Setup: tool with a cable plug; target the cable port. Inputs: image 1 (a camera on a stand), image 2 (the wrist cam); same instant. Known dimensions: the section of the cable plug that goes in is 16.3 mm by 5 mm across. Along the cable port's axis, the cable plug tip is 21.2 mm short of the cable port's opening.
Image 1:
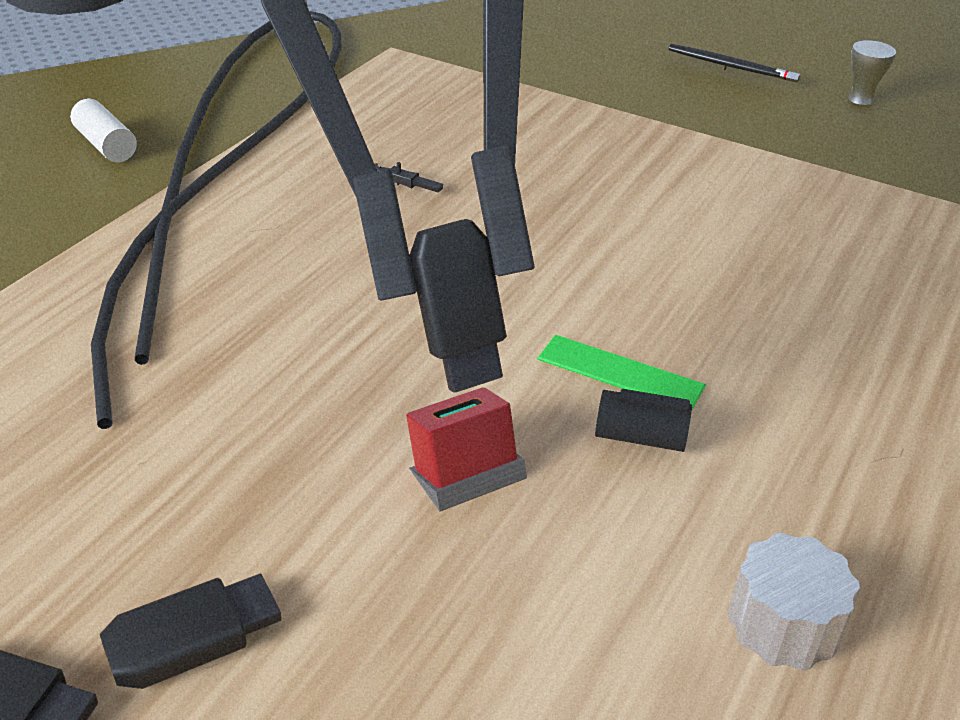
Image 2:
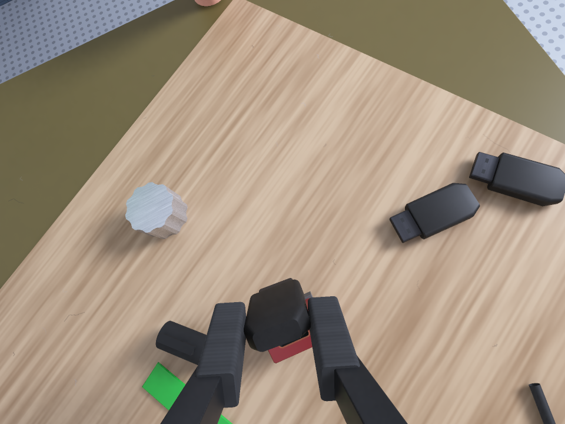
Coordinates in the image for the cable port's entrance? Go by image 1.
(457, 408)
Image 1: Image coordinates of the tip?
(476, 383)
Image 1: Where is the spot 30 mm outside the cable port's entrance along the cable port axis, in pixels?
(444, 322)
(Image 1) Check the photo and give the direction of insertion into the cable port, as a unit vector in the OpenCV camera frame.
[0.13, 0.91, 0.38]
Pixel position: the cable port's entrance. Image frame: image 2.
(292, 336)
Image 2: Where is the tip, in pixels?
(277, 288)
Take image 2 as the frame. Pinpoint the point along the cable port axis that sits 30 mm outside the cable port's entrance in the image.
(292, 364)
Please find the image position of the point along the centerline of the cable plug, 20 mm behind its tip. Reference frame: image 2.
(277, 304)
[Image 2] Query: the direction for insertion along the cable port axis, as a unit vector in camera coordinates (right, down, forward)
[0.03, -0.04, 1.00]
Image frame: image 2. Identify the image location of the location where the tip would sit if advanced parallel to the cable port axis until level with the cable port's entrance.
(278, 277)
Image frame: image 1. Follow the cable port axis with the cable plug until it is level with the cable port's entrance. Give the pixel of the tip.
(485, 447)
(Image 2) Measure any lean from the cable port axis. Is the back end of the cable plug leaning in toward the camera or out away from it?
away
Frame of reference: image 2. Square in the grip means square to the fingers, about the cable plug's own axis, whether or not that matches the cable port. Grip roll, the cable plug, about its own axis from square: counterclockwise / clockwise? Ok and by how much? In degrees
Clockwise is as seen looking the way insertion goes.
Counterclockwise, 18°
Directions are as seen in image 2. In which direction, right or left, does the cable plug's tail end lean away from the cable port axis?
Right
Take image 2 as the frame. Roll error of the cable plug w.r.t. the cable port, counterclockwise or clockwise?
Clockwise
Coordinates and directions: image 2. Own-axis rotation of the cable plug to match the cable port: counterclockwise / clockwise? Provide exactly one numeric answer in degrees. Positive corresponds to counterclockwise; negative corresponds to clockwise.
4
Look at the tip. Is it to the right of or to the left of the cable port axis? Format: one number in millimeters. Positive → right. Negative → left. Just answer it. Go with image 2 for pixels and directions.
-9
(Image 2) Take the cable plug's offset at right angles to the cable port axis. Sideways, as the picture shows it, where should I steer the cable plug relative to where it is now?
Further right
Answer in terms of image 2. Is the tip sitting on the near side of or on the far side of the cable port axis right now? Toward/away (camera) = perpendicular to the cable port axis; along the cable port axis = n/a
Near side
